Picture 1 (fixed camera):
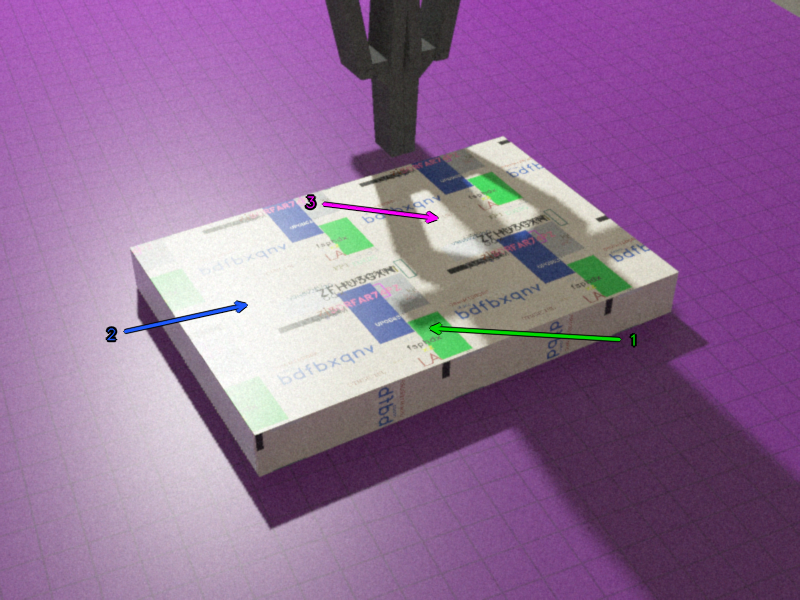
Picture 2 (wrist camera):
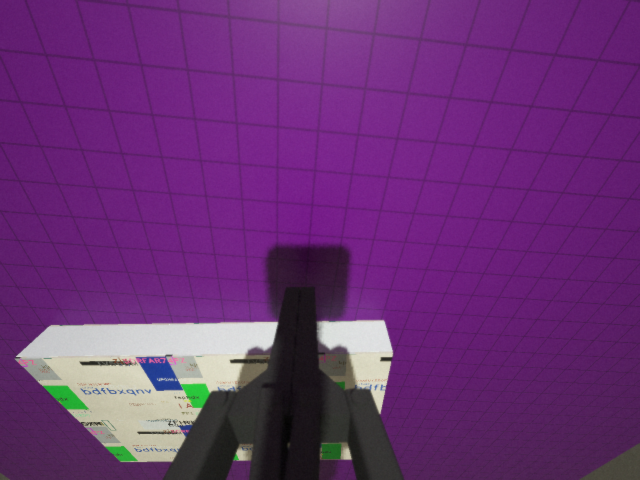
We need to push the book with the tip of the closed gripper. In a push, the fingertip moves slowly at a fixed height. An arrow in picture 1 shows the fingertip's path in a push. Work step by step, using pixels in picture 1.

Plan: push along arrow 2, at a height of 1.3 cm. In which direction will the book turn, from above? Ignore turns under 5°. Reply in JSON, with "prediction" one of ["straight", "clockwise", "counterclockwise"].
Center of mass: [400, 279]
Path: [125, 331] to [245, 305]
Looking along the push, its line passes 0.3 cm left of the center of mass.
That leaves almost no lever to turn it.
Answer: {"prediction": "straight"}
